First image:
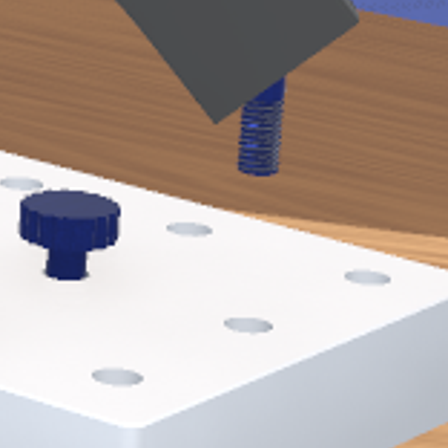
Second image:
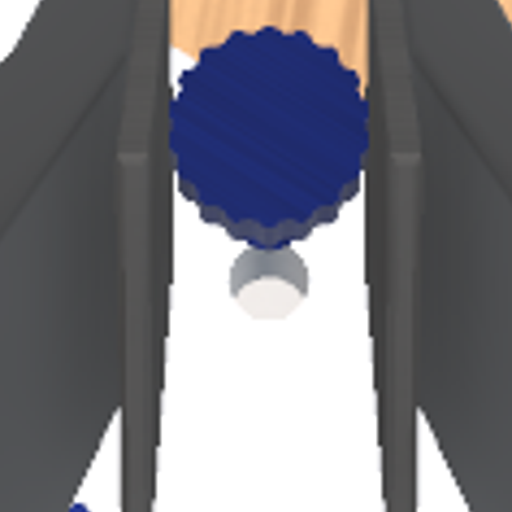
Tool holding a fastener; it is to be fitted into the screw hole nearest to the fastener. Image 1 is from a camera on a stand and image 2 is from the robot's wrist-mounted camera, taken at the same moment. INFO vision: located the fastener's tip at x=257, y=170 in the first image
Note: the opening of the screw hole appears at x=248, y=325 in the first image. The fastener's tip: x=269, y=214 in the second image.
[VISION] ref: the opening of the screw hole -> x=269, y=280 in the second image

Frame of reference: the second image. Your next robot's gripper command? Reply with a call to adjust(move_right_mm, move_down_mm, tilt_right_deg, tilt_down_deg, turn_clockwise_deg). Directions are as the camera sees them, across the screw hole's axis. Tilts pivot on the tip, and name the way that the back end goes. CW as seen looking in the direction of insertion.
adjust(0.0, -0.5, 0, 0, 0)
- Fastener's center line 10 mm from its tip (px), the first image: x=263, y=100
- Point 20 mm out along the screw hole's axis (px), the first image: x=259, y=187
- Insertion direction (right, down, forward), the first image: [-0.07, 0.96, 0.29]
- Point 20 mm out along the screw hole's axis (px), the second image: x=269, y=217
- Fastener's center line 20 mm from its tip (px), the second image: x=269, y=137
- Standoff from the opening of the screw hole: 22.4 mm
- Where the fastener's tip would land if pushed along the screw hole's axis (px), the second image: x=269, y=286
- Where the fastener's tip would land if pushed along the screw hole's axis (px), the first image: x=244, y=324
